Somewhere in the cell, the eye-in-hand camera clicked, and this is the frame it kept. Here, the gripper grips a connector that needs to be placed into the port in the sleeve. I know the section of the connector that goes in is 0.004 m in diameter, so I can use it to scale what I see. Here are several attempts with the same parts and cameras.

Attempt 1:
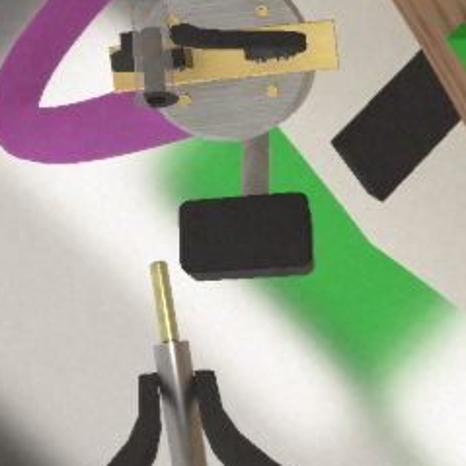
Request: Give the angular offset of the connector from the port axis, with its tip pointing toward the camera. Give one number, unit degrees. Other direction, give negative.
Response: 0
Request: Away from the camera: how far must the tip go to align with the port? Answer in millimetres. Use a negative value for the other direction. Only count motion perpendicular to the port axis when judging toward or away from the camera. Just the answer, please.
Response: -1.7

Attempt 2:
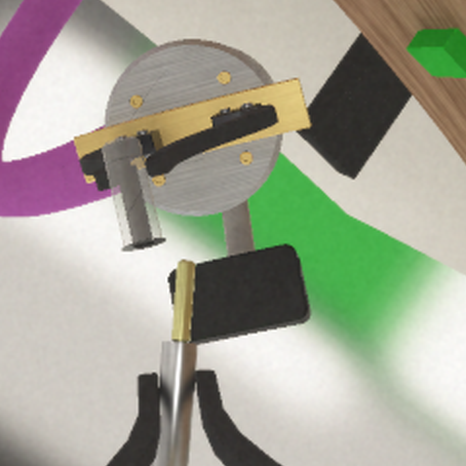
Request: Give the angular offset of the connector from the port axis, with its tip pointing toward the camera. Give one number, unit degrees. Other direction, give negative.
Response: 0

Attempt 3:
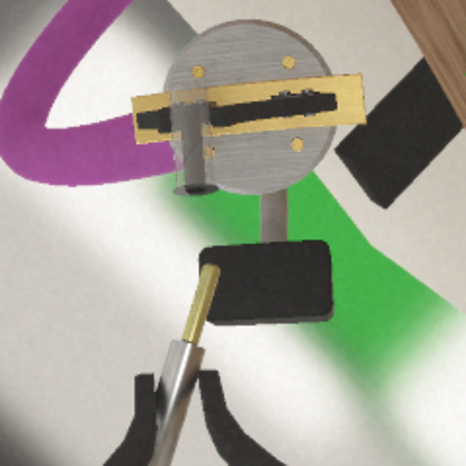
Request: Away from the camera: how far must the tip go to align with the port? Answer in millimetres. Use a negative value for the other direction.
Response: -1.8

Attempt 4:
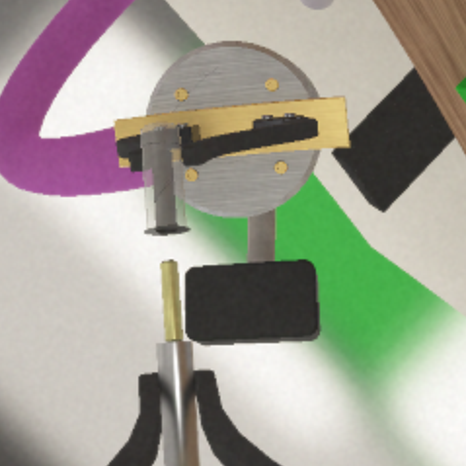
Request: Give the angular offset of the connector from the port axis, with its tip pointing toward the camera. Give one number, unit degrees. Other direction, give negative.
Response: 0
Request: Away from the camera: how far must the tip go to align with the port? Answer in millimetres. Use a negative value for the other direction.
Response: -0.2

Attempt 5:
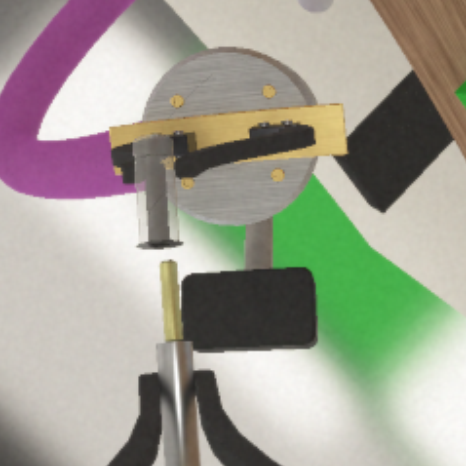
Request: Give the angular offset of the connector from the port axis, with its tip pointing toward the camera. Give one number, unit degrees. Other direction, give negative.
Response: 0

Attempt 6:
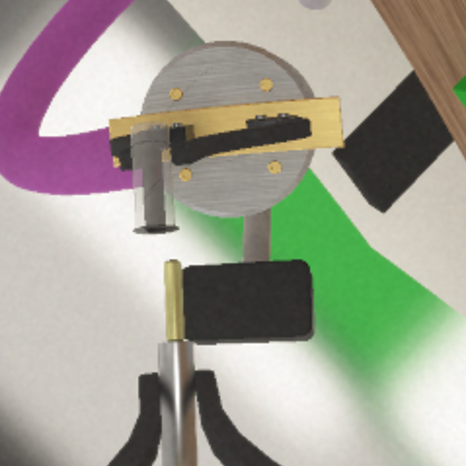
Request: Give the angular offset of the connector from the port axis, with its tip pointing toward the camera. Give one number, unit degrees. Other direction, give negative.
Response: 0
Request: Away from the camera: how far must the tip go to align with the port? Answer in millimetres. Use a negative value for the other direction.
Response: 0.3

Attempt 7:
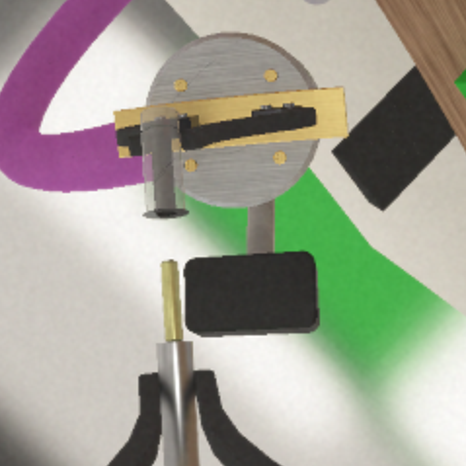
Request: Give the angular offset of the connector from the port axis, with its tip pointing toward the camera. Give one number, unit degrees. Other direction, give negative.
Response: 0
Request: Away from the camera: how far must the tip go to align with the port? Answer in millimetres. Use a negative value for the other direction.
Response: 0.0

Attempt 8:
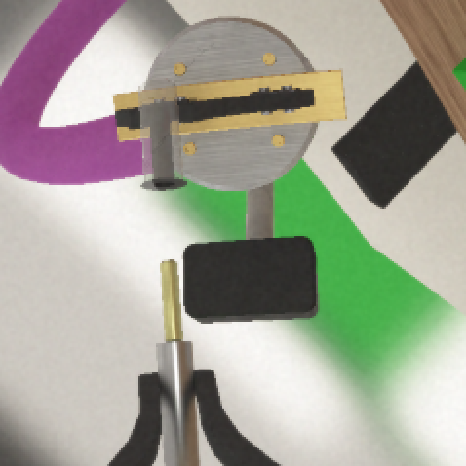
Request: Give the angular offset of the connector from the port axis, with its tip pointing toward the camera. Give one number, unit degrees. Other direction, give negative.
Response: 0
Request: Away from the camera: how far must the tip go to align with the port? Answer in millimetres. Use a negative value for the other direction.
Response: -0.2
